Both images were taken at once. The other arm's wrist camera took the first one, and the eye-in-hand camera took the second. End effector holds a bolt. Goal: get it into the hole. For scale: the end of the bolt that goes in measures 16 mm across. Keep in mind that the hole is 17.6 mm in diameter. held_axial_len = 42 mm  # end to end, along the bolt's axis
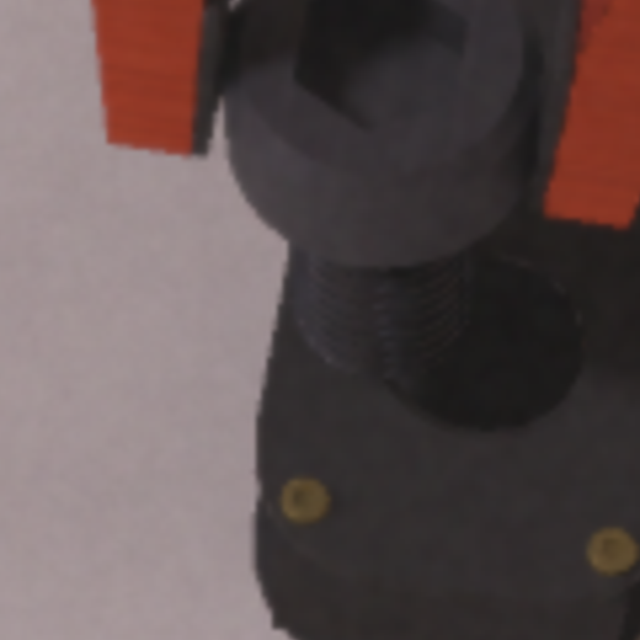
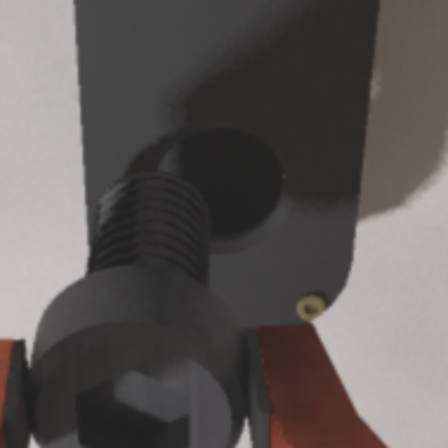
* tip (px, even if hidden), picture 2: (152, 219)
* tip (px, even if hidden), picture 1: (383, 302)
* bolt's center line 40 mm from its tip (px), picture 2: (134, 411)
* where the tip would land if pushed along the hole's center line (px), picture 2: (152, 199)
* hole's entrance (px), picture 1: (486, 333)
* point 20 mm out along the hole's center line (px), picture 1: (502, 226)
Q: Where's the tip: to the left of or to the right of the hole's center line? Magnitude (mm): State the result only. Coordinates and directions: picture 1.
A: left, 9 mm
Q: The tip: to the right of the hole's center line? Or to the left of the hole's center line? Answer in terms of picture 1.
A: left
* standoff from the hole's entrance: 5 mm
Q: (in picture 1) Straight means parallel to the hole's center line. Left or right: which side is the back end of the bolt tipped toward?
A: Left
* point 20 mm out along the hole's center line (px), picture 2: (225, 273)
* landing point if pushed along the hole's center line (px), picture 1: (381, 328)
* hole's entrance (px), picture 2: (219, 191)
